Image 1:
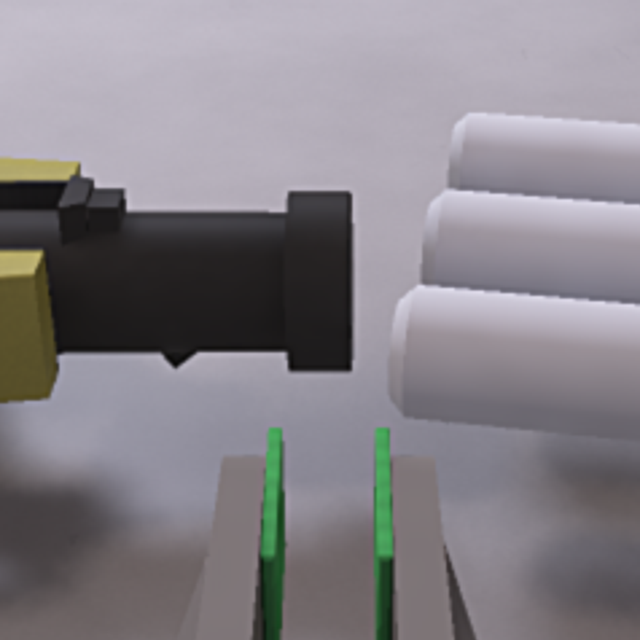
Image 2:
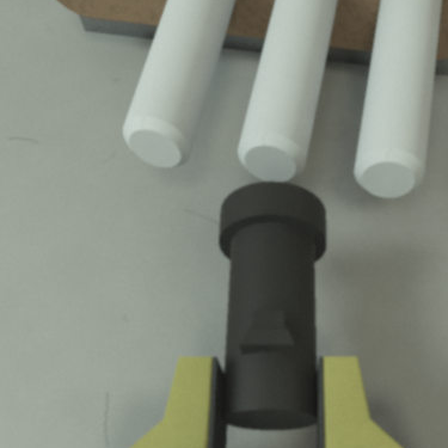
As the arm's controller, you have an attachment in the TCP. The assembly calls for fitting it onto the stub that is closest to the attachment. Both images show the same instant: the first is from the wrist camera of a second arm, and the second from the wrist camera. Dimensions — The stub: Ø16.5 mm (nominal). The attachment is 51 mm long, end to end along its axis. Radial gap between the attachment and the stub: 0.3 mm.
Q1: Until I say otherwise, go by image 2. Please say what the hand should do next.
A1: Swing the attachment's back end 9 degrees left, pivoting on its leading end. Shift the attachment 0.3 cm left and 0.5 cm closer to the camera. Then push it straight on.
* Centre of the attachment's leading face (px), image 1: [351, 281]
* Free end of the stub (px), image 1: [427, 247]
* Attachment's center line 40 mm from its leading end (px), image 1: [67, 282]
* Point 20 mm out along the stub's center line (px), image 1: [287, 235]
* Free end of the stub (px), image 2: [270, 164]
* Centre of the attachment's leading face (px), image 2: [273, 214]
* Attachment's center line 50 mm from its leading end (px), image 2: [270, 417]
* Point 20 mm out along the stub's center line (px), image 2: [254, 235]
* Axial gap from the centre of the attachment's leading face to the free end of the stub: 1.0 cm
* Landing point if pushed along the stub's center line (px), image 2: [280, 180]
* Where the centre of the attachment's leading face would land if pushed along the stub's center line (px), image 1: [424, 287]
